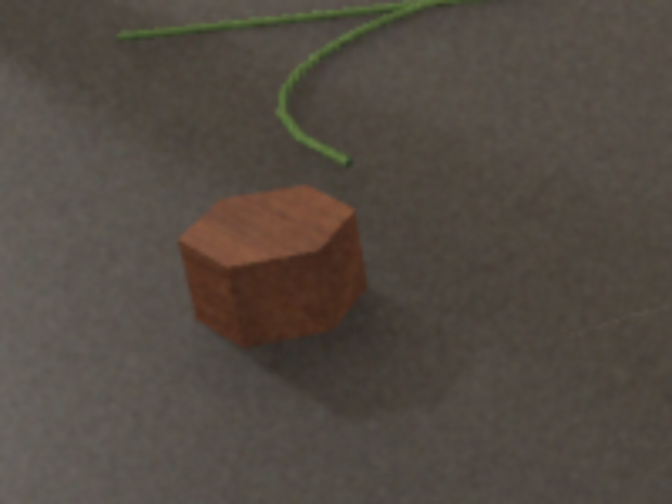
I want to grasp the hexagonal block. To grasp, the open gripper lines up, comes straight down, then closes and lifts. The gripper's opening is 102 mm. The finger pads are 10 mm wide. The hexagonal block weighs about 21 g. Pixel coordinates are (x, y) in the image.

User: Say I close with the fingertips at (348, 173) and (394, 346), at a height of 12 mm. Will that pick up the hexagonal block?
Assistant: No
